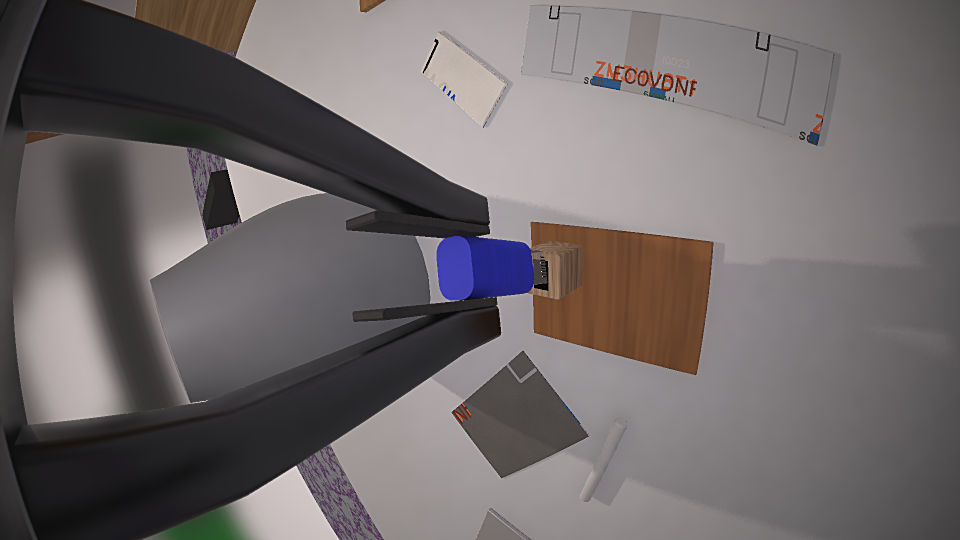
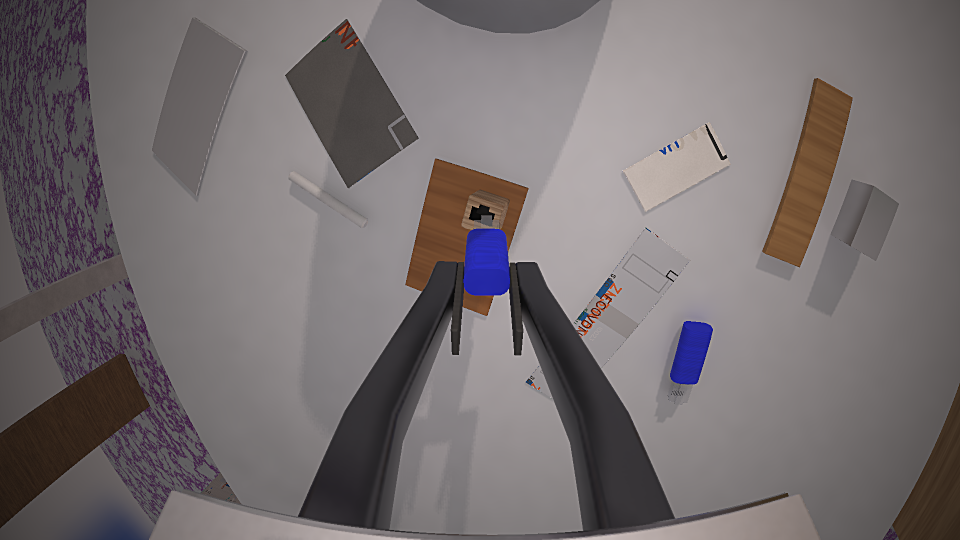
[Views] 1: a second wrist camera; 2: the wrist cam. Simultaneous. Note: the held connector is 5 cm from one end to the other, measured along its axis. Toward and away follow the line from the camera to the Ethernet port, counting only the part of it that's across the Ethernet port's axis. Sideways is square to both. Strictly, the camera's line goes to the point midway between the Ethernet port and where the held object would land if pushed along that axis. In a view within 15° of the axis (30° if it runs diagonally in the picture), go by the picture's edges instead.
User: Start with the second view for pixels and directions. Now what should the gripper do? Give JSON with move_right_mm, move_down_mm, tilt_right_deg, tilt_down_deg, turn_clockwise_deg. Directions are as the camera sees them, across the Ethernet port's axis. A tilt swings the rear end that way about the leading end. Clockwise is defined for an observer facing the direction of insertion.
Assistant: {"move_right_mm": -3.6, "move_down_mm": -3.4, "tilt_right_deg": -13, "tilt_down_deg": -11, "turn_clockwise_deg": 14}
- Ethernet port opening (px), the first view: (540, 274)
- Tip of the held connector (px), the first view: (537, 268)
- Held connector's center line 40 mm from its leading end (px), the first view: (474, 268)
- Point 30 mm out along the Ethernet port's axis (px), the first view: (489, 299)
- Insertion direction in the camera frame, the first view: [0.66, -0.25, 0.71]
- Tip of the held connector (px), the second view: (486, 226)
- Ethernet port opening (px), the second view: (481, 216)
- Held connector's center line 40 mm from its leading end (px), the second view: (486, 269)
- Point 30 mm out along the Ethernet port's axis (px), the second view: (464, 231)
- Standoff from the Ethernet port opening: 5.2 mm
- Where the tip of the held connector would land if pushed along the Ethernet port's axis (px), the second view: (489, 223)
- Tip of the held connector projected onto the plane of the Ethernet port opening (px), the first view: (545, 264)
